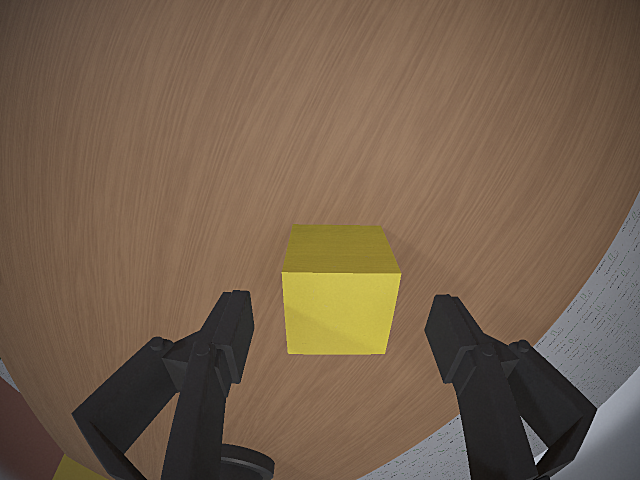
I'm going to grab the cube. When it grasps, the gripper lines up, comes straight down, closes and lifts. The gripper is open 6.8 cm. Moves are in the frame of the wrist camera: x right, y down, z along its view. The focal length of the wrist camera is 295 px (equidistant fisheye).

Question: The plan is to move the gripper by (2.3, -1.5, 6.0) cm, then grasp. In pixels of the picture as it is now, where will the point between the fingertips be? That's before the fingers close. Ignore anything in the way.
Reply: (374, 261)

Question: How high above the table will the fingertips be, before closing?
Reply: -1.5 cm

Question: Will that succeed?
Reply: No.
